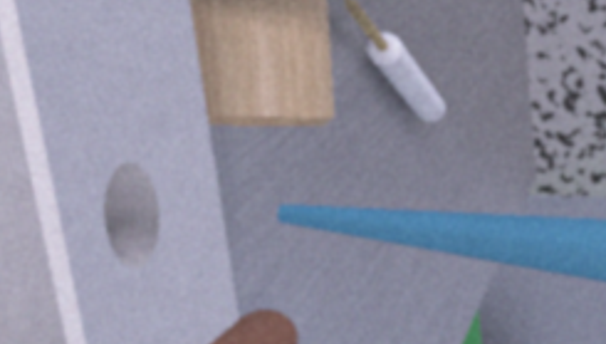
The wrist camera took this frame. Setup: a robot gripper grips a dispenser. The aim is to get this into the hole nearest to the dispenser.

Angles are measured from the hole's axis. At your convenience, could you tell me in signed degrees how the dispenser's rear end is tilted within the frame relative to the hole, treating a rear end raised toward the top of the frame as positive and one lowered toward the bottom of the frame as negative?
-6.0°
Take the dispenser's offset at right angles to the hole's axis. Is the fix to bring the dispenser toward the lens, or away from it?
Away from the lens, 4.5 mm.
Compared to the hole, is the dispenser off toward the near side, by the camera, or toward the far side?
Toward the near side, 4.5 mm.
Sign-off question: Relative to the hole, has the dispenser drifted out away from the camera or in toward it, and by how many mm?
In toward the camera, 4.5 mm
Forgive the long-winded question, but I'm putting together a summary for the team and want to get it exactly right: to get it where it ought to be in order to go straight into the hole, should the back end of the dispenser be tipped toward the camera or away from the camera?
Away
